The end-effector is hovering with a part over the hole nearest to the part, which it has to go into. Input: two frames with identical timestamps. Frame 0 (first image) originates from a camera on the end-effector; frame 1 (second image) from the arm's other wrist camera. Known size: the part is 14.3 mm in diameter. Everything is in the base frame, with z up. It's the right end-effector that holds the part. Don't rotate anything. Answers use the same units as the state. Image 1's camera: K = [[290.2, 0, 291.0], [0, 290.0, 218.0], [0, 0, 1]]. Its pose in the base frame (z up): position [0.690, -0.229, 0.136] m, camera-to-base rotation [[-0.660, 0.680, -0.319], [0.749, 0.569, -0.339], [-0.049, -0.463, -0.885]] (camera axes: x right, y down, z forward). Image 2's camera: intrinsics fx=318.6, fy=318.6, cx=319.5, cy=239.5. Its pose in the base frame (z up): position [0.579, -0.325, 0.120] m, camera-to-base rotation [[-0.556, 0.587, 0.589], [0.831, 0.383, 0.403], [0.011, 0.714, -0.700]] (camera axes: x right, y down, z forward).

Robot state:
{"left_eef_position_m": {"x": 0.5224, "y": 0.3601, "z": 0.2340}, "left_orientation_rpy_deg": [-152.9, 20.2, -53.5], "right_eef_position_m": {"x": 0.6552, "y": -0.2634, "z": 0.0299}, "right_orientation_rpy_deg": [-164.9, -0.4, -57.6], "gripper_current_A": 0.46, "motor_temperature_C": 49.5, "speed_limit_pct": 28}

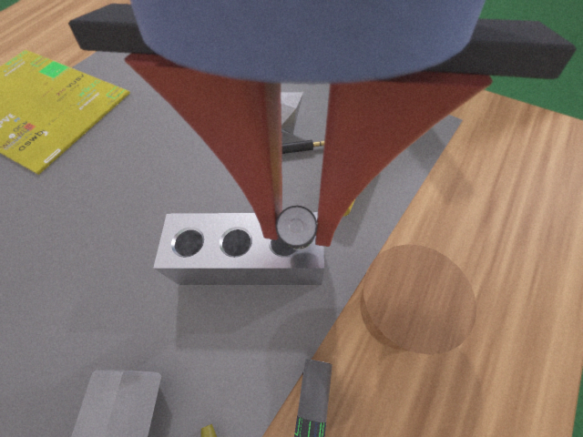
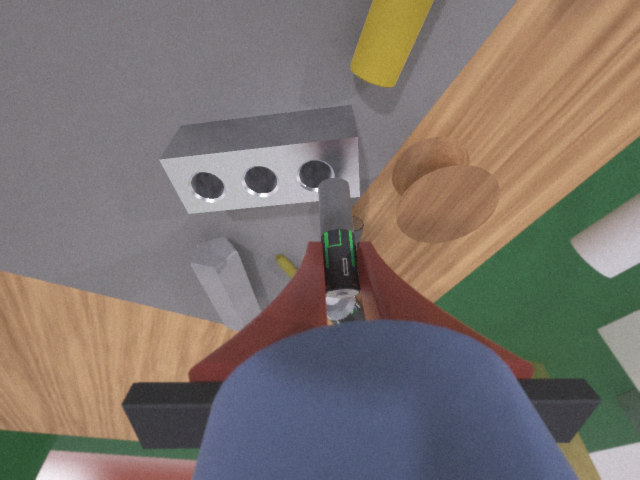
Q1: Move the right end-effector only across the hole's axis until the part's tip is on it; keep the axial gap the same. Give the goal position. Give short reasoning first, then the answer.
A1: Now at {"x": 0.6552, "y": -0.2634, "z": 0.0299}
Move by {"x": 0.0047, "y": -0.0067, "z": 0.0000}
x: 0.6552 + 0.0047 = 0.6599
y: -0.2634 - 0.0067 = -0.2701
z: 0.0299 + 0.0000 = 0.0299
Answer: {"x": 0.6599, "y": -0.2701, "z": 0.0299}

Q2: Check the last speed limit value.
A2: 28%
